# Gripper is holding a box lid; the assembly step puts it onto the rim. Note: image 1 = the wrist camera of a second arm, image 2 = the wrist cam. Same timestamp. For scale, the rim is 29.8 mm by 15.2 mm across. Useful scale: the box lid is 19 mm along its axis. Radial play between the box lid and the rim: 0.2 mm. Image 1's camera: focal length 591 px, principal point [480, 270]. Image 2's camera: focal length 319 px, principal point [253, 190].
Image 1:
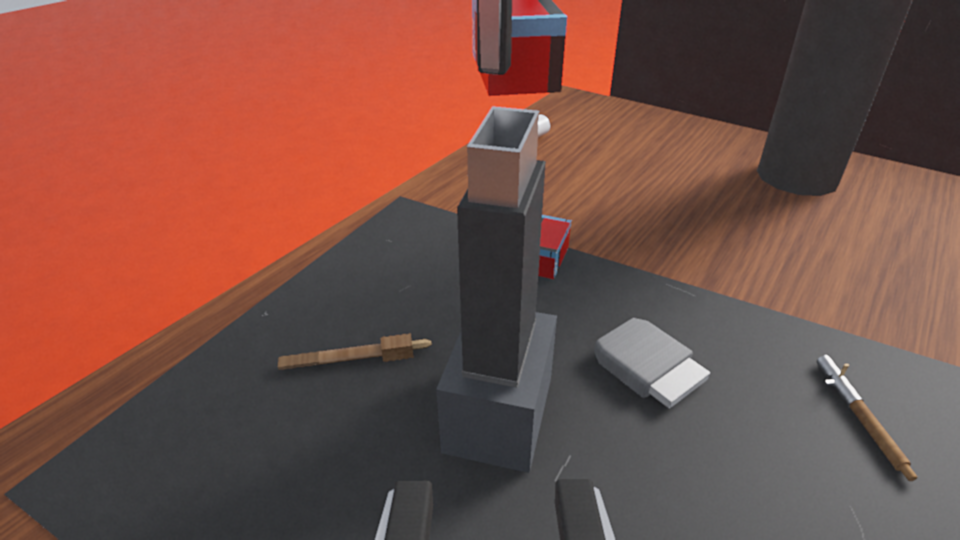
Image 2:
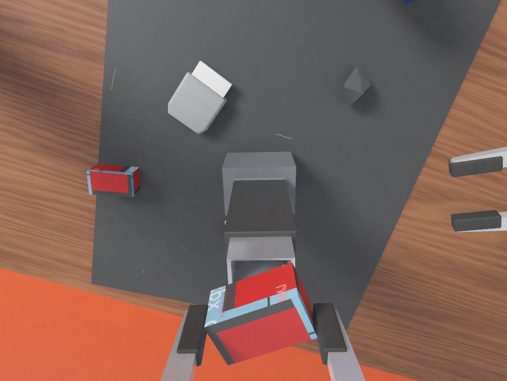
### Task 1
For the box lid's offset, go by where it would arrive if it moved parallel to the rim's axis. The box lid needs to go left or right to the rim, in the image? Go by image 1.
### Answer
Left
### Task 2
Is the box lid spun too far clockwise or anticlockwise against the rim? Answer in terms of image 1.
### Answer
anticlockwise
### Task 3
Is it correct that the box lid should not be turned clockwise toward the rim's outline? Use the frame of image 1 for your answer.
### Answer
No
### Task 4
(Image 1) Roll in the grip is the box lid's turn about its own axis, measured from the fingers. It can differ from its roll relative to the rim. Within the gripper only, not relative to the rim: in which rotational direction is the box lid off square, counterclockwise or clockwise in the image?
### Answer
Counterclockwise
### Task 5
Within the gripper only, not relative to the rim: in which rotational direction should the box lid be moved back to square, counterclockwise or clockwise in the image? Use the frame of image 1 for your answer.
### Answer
Clockwise
